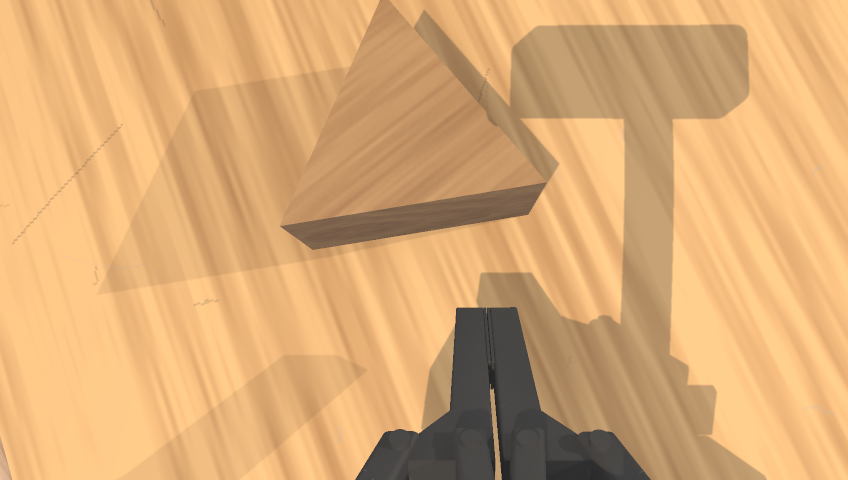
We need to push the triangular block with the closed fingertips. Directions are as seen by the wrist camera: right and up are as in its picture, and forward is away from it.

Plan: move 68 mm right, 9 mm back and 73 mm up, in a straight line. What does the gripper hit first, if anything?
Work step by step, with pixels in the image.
Path of the gripper's tip: (486, 321) to (746, 50)
Height above the table: 31 mm to 50 mm
Nothing is in the way.
Answer: Nothing

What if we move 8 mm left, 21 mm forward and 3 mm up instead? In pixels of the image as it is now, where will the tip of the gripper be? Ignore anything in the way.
(454, 303)

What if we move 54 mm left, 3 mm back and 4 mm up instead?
(289, 308)

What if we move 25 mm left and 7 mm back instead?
(395, 324)

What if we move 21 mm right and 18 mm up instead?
(560, 256)

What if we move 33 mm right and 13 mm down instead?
(605, 369)

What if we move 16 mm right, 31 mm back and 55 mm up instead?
(566, 98)

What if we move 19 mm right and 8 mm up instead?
(555, 292)
